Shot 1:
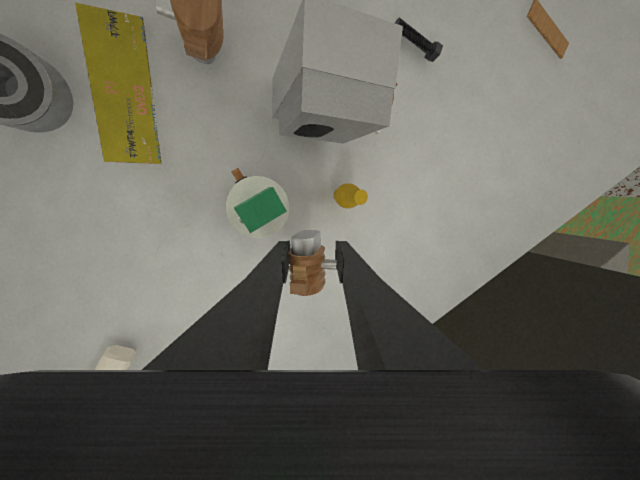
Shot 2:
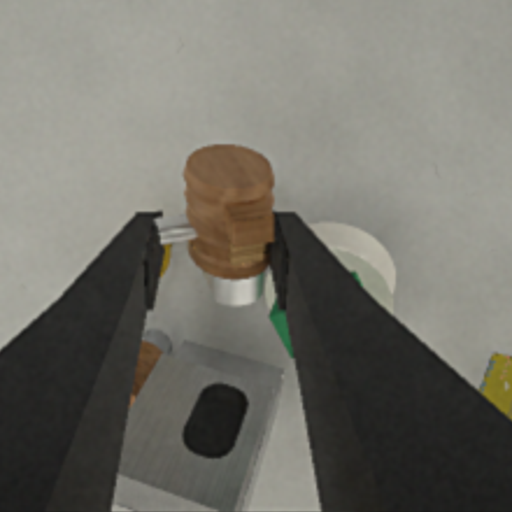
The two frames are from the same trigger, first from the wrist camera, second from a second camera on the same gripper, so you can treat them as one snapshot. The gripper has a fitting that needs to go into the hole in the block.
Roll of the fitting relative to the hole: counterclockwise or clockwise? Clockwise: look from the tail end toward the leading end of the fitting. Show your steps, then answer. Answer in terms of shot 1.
Across its leading end, its midline runs from (296, 233) to (317, 234)
Matched to the hole, that would run from (295, 235) to (316, 233)
So it's rolled about 34° counterclockwise
=> Counterclockwise

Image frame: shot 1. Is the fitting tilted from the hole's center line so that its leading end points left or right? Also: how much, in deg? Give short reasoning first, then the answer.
Leading end at (306, 234)
30 mm back along its center line: (307, 274)
If it were straight, that would be at (304, 274)
The difference has a component of 3.3 px right
At about 1.38 px/mm, that's 3.3 / 1.38 = 2.4 mm
Its tail end leans asin(2.4 / 30) = 5° that way, so its leading end points left
=> 5° left

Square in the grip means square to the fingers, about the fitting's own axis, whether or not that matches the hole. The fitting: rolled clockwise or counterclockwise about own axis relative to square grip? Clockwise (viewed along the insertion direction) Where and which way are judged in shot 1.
Counterclockwise
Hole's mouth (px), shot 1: (312, 131)
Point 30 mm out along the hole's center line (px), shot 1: (310, 181)
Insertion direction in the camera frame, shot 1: [0.05, -0.97, -0.22]
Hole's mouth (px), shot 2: (216, 418)
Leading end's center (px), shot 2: (230, 277)
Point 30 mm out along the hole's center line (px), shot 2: (221, 362)
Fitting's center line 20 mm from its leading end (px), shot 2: (229, 223)
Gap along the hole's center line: 65.4 mm
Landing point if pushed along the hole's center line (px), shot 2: (218, 412)
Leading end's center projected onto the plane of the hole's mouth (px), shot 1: (311, 132)

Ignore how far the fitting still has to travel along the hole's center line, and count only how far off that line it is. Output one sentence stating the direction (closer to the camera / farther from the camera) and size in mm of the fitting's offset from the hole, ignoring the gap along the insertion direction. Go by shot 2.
The fitting is 2.5 mm farther from the camera.
